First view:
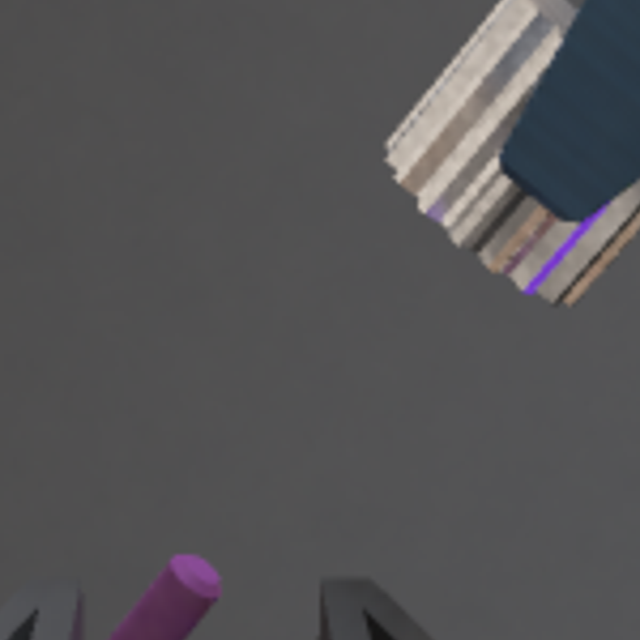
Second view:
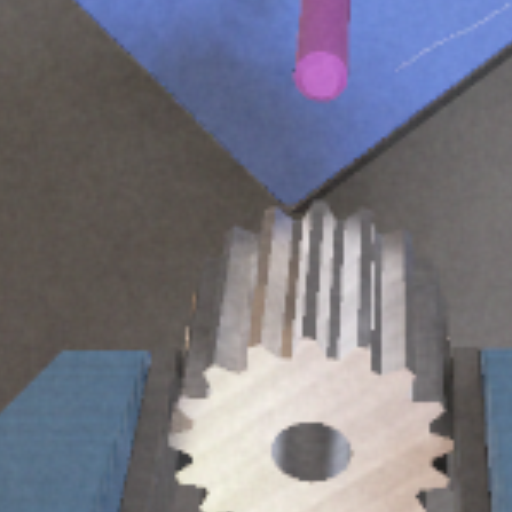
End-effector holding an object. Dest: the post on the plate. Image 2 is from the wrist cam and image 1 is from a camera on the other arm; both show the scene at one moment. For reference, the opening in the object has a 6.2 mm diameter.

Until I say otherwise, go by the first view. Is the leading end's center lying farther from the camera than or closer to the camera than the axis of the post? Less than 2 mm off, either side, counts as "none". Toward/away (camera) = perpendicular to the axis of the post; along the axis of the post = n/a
none
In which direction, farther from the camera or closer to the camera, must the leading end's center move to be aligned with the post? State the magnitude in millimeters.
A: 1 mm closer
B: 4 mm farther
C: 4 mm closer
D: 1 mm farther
A
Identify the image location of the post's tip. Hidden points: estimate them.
(202,569)
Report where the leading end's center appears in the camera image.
(481,222)
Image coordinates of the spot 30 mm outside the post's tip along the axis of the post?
(390,333)
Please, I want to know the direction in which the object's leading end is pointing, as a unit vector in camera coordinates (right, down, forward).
[-0.58, 0.70, 0.41]
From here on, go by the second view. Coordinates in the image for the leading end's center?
(320,309)
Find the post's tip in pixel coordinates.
(320,81)
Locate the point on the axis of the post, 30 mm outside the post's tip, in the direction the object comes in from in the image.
(311,228)
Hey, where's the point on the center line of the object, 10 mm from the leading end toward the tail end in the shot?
(315,383)
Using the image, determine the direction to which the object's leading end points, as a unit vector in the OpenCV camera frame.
[0.03, -0.66, 0.75]
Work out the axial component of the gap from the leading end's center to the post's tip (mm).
43
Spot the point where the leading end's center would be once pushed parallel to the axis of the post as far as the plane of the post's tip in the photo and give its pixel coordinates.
(331,82)
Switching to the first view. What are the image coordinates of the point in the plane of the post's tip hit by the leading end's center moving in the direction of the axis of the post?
(206,566)
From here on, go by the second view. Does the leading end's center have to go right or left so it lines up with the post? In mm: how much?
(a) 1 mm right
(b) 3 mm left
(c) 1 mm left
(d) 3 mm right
c
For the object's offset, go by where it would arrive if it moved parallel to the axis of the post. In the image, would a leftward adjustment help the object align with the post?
Yes
